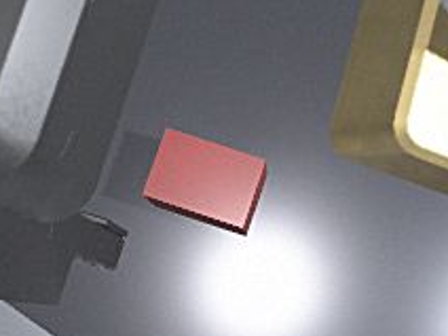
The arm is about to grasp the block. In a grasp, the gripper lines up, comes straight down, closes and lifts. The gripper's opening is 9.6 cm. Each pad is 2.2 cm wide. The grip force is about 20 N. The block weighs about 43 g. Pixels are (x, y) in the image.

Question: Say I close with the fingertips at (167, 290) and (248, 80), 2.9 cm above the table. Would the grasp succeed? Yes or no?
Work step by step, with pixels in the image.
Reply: Way in: clear.
The fingers overlap it by 0.7 cm from their tips.
Width at the pads: 2.9 cm
Once gripped, the pads press on it head-on.
Weight: about 43 g
Center of mass: (207, 184), 0.2 cm horizontally from the middle of where it's gripped
The pads can hold that.
Answer: Yes
